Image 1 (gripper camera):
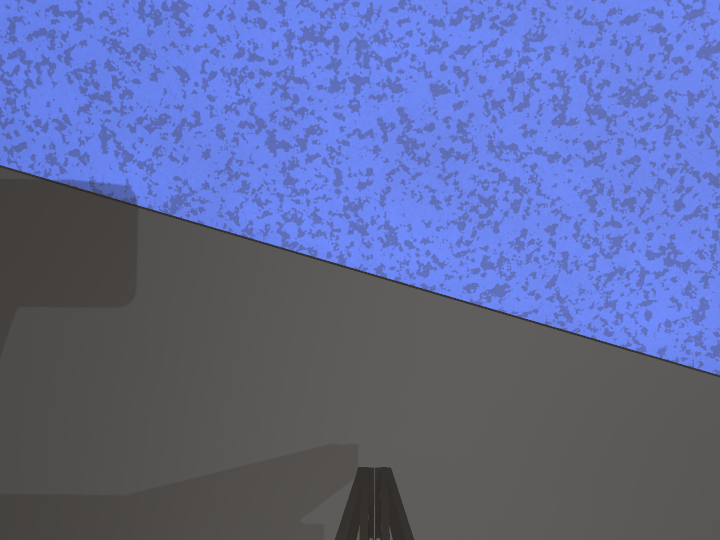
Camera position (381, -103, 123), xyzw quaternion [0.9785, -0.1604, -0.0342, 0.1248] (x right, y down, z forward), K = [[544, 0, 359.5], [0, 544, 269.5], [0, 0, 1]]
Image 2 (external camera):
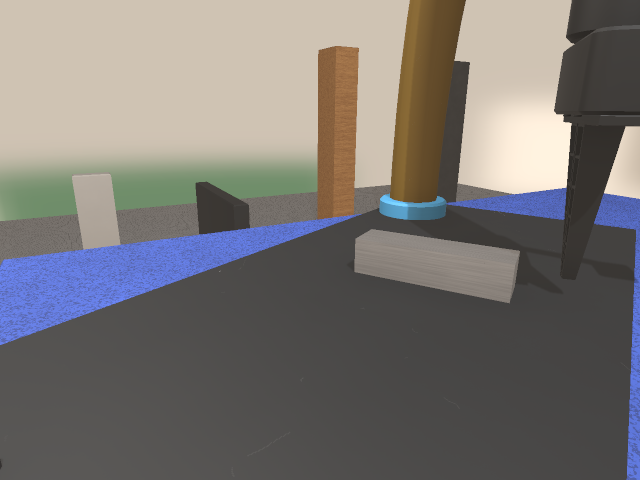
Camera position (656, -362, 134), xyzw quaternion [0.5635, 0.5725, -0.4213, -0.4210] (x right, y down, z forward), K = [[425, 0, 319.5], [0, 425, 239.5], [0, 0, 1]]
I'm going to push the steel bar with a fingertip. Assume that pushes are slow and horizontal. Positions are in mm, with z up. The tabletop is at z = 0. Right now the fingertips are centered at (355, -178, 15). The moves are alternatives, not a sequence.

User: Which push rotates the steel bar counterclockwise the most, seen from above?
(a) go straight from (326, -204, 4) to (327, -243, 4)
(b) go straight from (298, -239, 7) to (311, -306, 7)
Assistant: (b)

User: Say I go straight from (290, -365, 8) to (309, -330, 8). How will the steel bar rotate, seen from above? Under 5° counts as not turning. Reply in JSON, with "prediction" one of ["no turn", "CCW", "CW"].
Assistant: {"prediction": "no turn"}

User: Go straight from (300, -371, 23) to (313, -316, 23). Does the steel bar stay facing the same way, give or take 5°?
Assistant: Yes.

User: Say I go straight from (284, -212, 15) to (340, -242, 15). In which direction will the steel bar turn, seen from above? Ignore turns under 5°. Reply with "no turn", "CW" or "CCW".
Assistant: CW

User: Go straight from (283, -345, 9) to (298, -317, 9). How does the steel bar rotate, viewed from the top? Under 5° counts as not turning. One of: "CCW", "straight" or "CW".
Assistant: straight

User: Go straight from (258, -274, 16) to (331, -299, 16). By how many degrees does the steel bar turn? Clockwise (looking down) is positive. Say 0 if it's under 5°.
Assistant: -36

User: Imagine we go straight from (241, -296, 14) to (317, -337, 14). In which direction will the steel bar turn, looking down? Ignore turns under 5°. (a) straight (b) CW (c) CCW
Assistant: c

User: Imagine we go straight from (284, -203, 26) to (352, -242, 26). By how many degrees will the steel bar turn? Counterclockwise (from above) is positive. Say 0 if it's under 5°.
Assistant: -26

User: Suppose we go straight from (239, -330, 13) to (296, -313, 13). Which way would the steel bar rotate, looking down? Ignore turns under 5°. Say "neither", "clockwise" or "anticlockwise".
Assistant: anticlockwise

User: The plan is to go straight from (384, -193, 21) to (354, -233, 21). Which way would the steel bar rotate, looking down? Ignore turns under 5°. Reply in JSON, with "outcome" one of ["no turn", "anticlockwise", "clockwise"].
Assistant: {"outcome": "no turn"}
